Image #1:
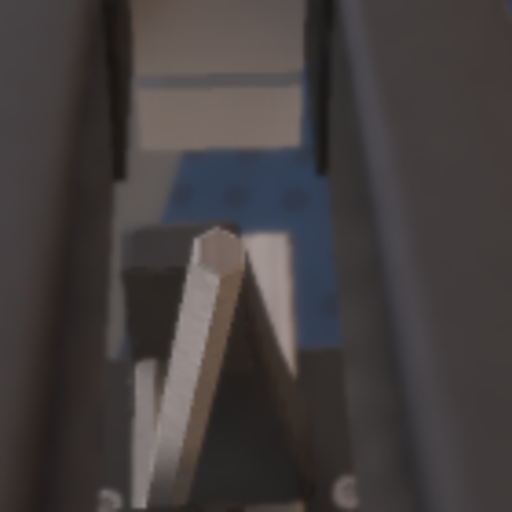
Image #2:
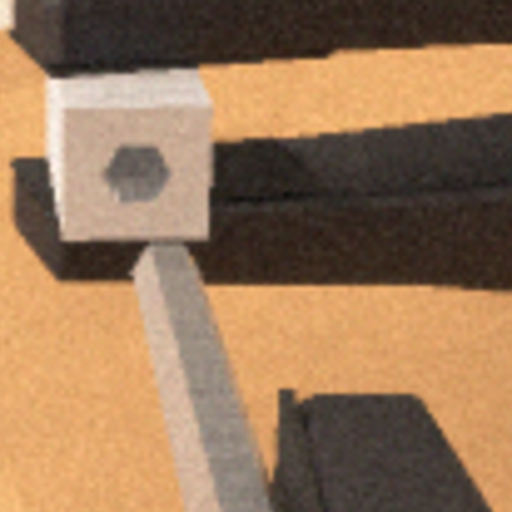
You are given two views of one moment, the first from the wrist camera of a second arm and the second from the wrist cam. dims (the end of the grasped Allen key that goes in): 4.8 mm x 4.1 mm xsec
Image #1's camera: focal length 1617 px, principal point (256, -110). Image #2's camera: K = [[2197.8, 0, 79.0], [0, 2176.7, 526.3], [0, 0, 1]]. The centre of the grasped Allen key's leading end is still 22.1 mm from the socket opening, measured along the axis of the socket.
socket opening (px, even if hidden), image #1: (219, 82)
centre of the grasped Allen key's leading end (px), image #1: (220, 250)
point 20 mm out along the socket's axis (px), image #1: (222, 236)
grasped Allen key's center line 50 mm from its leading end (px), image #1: (164, 499)
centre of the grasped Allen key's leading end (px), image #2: (165, 271)
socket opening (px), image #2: (136, 174)
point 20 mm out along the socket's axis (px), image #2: (162, 263)
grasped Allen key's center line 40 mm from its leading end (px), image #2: (216, 450)
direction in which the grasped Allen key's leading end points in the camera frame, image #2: [-0.03, -0.35, 0.94]
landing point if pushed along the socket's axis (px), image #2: (137, 171)
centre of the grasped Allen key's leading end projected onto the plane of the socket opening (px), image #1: (216, 82)
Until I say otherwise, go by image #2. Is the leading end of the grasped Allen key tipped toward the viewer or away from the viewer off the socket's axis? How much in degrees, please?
away, 8 deg
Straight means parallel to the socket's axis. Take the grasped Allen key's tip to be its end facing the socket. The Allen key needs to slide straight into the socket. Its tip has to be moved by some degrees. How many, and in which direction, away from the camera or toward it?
8 degrees, toward the camera.
